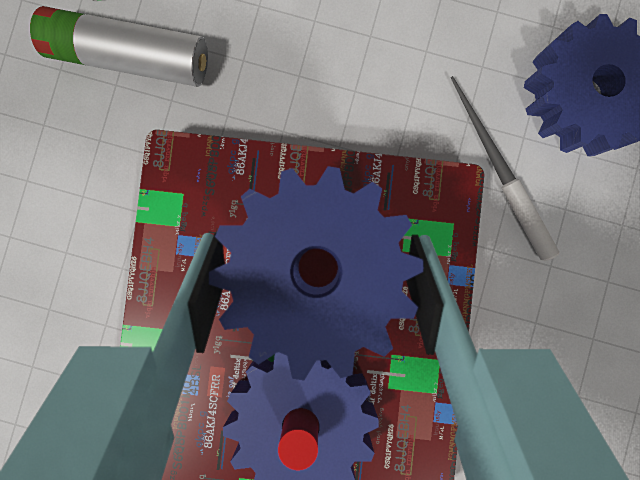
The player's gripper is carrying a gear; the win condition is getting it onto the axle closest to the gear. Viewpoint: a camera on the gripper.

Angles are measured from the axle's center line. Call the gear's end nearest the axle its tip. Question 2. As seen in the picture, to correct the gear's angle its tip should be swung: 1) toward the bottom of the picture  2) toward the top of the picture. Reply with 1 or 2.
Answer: 2

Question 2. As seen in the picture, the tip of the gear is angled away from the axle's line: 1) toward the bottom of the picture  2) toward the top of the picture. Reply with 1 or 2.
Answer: 1

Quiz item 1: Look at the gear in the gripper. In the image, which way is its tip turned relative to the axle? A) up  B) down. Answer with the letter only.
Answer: B

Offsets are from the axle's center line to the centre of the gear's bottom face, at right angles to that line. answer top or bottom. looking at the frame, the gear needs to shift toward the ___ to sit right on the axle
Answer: top

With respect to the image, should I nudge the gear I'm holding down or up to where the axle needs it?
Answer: up

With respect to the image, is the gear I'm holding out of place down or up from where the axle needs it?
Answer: down
